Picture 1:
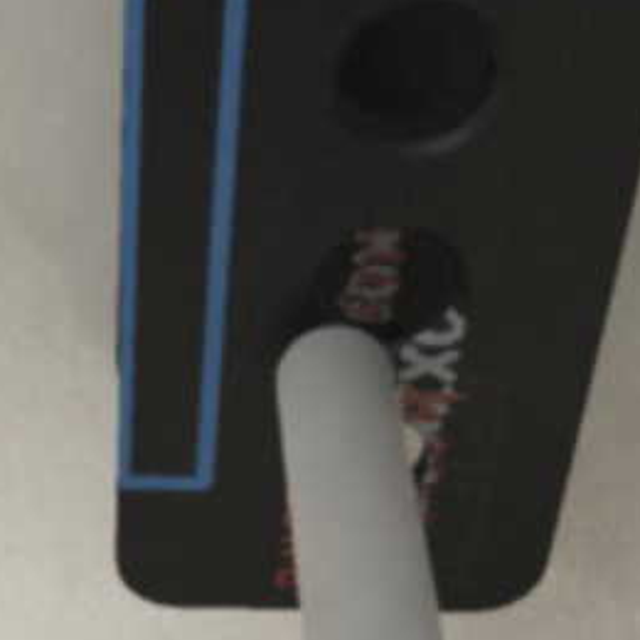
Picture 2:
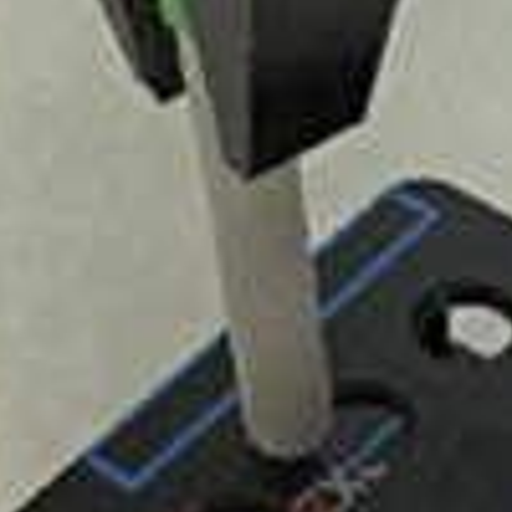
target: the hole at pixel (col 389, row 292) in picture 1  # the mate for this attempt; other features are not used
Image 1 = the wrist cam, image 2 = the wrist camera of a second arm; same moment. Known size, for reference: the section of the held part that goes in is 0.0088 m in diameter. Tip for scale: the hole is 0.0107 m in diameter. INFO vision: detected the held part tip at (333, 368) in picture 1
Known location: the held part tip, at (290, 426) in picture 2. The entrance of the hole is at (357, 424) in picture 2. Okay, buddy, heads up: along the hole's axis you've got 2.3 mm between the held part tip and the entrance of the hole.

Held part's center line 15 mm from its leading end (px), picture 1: (352, 499)
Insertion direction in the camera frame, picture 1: [0.00, -0.64, 0.77]
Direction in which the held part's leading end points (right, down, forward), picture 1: [0.00, -0.64, 0.77]
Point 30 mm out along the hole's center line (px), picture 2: (332, 219)
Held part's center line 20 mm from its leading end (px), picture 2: (270, 293)
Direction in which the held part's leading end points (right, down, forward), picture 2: [0.00, 0.73, 0.68]
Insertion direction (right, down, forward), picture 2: [0.00, 0.73, 0.68]
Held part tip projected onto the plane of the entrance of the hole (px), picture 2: (292, 441)
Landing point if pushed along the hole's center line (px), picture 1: (330, 350)

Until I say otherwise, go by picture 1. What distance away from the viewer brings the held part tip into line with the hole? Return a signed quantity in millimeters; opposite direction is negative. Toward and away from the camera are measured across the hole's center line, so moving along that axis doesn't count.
-4.5

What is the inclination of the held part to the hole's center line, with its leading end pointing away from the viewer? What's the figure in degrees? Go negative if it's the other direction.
0

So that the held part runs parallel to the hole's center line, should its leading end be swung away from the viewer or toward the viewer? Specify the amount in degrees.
0°

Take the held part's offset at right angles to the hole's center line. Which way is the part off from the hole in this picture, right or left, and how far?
Left, 5.1 mm

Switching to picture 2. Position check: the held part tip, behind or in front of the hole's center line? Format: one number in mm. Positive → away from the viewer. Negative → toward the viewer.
-0.9

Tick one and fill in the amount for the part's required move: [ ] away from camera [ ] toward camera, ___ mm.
Away from camera, 0.9 mm
